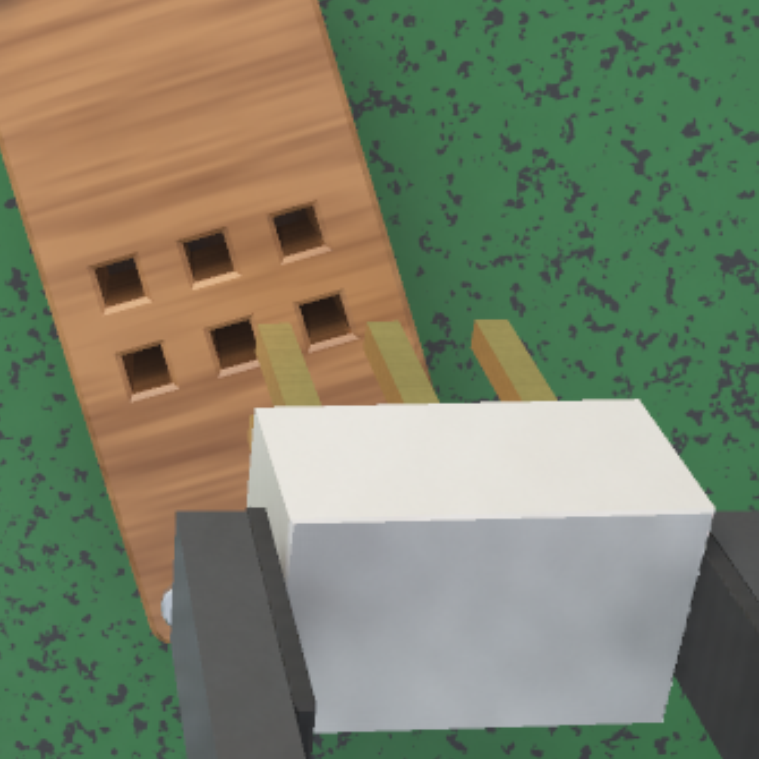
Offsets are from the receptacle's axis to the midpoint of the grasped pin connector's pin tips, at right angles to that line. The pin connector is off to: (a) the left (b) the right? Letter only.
b

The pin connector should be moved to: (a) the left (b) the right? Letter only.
a

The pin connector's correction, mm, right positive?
-15.6 mm

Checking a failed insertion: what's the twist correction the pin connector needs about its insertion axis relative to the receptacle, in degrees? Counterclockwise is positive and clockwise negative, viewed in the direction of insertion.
18°

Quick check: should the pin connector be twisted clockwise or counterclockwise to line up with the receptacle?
counterclockwise

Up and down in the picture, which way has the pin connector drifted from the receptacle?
Down

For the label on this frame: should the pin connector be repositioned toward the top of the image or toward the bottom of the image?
Top

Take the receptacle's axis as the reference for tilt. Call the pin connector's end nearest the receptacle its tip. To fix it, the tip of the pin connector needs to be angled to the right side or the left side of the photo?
It needs to be angled to the right side.

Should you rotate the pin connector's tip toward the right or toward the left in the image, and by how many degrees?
Toward the right, 7°

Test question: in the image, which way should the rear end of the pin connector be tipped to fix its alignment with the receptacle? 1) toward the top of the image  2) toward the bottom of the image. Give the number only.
1

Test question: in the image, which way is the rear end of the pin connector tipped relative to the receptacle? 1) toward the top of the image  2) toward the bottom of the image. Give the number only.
2

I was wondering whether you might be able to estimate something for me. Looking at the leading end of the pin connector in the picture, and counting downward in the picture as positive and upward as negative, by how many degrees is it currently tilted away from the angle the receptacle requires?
-19°
